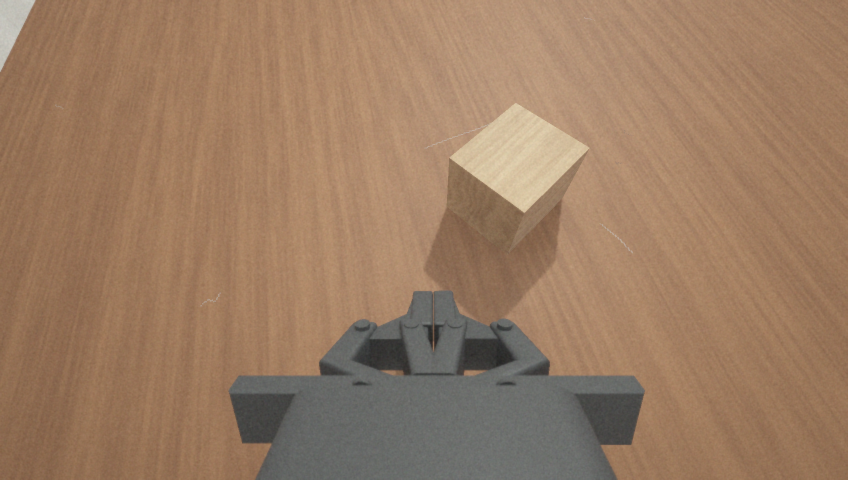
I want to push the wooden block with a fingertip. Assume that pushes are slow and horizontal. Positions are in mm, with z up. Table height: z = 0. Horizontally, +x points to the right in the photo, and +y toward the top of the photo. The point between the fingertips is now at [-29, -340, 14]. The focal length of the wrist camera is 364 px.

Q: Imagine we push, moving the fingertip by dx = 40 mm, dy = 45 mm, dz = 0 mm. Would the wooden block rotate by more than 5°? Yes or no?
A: Yes

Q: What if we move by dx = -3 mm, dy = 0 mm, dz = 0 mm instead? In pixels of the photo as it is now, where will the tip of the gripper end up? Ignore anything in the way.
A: [425, 307]

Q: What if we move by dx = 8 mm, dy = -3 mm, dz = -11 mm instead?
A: [452, 323]
